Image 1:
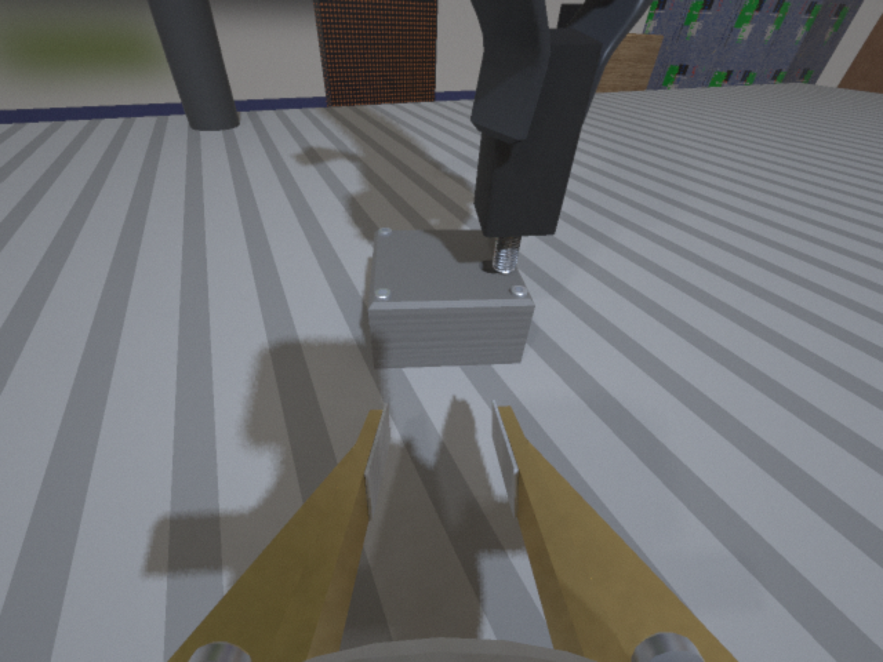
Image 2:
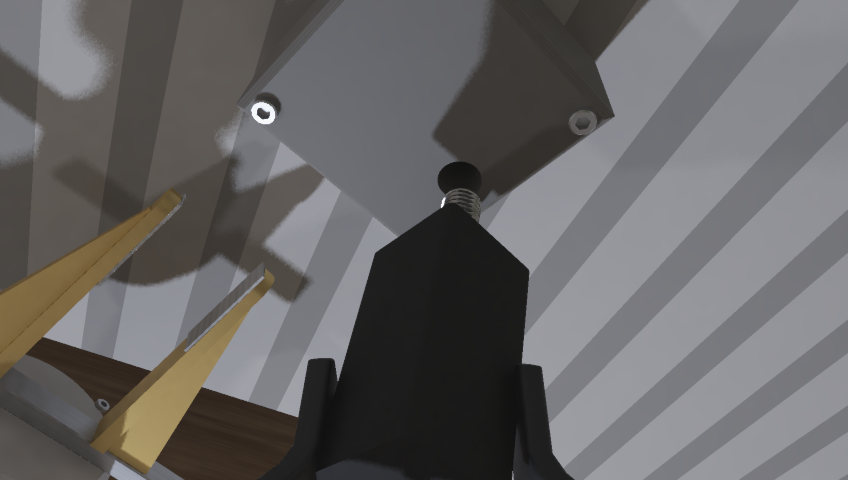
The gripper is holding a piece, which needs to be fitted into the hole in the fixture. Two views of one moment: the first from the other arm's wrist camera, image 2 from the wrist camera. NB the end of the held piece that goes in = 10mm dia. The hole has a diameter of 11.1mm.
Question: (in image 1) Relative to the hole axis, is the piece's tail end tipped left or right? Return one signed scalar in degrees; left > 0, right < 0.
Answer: 0
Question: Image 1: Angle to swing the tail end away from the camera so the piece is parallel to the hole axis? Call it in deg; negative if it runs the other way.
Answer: 6
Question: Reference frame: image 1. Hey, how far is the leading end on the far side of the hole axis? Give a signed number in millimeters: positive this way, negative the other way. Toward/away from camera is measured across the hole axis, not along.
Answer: -1.8
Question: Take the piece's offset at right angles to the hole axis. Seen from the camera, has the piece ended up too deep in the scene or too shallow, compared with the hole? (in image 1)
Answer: Too shallow
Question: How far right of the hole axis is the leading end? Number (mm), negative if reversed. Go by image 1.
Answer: 5.1
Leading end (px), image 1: [503, 266]
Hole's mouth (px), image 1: [491, 266]
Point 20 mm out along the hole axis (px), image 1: [498, 222]
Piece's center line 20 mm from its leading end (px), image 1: [511, 223]
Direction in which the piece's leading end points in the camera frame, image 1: [-0.01, 0.69, 0.72]
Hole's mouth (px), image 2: [459, 180]
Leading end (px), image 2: [462, 202]
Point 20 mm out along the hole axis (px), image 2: [457, 229]
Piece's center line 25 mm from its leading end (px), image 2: [449, 271]
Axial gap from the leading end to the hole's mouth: 2.0 mm
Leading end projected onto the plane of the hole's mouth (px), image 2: [462, 198]
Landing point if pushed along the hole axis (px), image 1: [503, 270]
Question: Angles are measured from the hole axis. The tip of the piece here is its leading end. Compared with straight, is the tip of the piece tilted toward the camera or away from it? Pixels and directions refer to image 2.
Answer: The tip is tilted 3° toward the camera.
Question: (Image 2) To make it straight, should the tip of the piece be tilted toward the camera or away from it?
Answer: The tip should be tilted 3° away from the camera.
